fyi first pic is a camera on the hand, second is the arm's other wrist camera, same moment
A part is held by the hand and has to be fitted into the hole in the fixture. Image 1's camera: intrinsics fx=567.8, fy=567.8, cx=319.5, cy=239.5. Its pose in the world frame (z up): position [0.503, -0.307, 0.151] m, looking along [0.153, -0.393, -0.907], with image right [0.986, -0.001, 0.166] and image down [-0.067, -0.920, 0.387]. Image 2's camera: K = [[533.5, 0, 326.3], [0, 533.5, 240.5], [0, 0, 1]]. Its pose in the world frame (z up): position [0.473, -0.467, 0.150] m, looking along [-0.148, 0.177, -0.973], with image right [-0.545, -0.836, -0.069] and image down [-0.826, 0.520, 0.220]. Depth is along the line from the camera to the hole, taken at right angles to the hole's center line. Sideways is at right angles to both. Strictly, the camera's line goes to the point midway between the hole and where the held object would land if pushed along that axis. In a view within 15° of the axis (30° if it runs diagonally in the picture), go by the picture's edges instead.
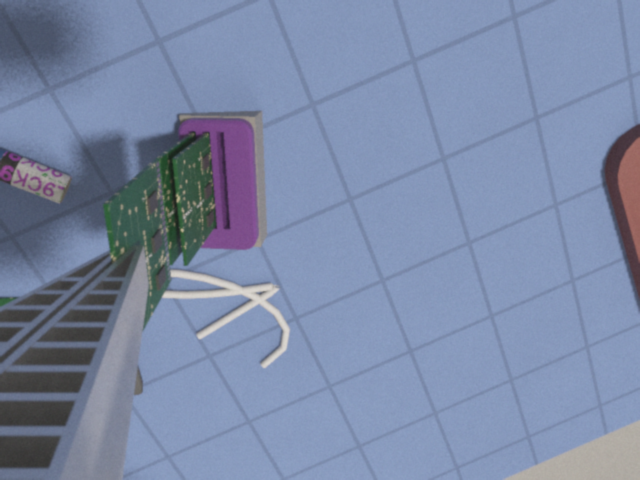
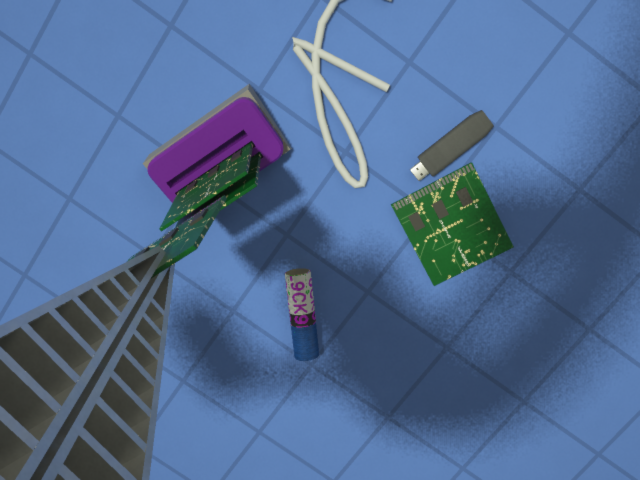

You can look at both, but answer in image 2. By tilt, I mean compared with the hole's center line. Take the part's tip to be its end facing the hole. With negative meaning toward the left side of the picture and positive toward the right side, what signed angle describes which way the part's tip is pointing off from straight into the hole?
+5°
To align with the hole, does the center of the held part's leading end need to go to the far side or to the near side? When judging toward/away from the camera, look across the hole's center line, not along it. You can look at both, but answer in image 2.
near side
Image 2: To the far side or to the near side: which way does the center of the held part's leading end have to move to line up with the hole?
near side
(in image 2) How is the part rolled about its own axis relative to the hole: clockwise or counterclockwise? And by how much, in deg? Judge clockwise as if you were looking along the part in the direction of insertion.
0 degrees
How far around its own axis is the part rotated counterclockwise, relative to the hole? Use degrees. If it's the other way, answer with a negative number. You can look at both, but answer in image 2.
0
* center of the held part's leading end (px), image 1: [163, 222]
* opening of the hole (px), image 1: [223, 182]
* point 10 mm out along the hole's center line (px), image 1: [218, 188]
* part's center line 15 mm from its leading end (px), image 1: [152, 236]
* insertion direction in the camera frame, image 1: [0.09, -0.39, 0.92]
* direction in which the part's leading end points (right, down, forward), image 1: [0.00, -0.37, 0.93]
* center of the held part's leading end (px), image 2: [177, 228]
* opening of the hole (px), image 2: [206, 159]
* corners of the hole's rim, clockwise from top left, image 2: [166, 182], [243, 129], [248, 135], [170, 188]
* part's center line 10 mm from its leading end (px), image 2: [171, 237]
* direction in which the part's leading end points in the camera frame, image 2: [0.00, -0.37, 0.93]
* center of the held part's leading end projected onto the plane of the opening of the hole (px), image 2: [202, 173]
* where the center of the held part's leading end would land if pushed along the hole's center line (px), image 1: [213, 169]
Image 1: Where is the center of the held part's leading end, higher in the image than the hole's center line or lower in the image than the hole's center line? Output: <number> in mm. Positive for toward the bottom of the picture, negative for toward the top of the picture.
-6
